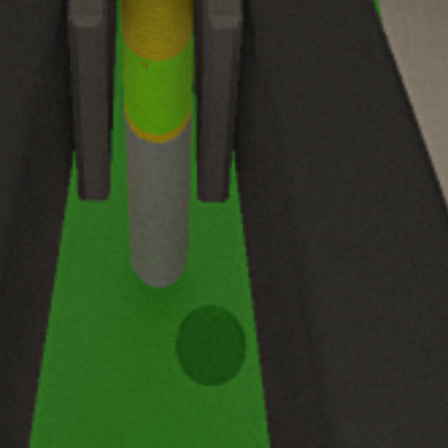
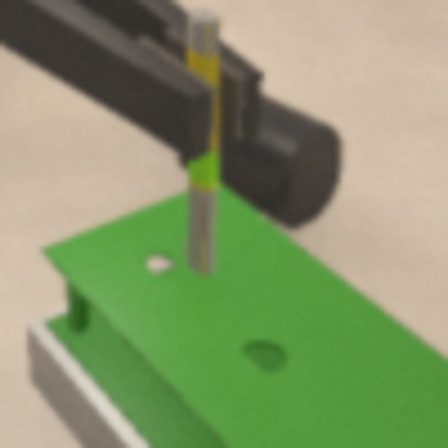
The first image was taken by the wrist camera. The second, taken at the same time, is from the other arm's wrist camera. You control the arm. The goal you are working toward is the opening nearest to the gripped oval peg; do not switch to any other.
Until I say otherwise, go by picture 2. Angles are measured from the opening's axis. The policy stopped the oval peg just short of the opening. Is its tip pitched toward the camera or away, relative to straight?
Its tip is pitched toward the camera.
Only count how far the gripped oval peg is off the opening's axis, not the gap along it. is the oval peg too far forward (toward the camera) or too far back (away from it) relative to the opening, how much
too far forward, 3.4 mm
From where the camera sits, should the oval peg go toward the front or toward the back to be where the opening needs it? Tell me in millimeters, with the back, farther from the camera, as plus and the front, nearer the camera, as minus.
+3.4 mm
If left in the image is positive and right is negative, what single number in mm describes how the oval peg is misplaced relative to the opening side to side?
-8.2 mm
